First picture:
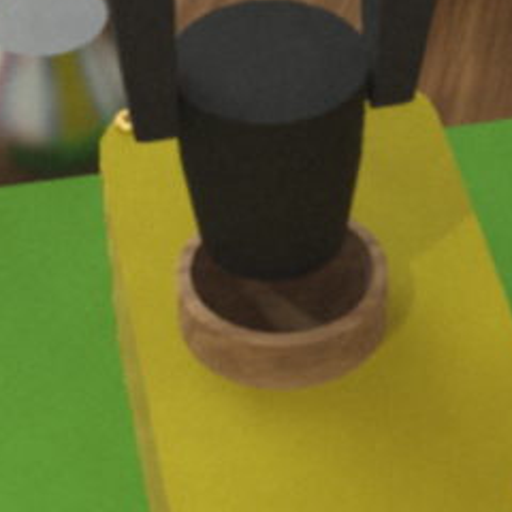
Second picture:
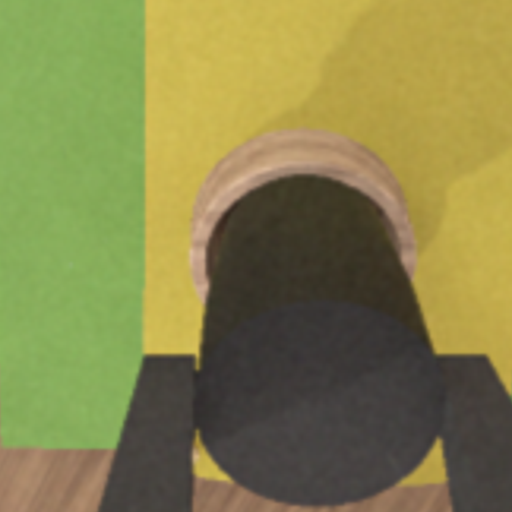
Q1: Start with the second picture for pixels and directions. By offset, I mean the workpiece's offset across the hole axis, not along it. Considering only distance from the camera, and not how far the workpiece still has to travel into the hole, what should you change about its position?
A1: Move it farther from the camera
